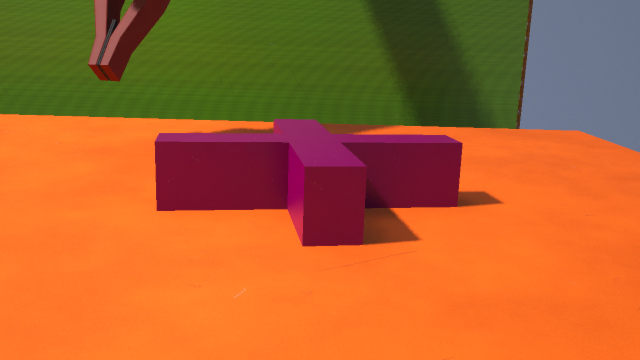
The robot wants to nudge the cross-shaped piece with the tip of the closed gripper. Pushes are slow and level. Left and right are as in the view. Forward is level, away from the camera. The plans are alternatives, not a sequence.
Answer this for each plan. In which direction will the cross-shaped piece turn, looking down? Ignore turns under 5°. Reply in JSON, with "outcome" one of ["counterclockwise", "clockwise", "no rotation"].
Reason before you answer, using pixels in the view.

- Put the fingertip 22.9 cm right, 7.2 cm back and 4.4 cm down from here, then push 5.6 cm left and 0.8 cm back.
Center of mass: [310, 170]
Path: [481, 177] to [382, 177]
Looking along the push, its line passes 0.1 cm right of the center of mass.
That leaves almost no lever to turn it.
Answer: {"outcome": "no rotation"}

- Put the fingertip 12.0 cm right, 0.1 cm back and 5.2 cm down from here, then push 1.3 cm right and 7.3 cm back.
Center of mass: [310, 170]
Path: [288, 158] to [305, 185]
The line of the push goes through the center of mass.
That leaves almost no lever to turn it.
Answer: {"outcome": "no rotation"}
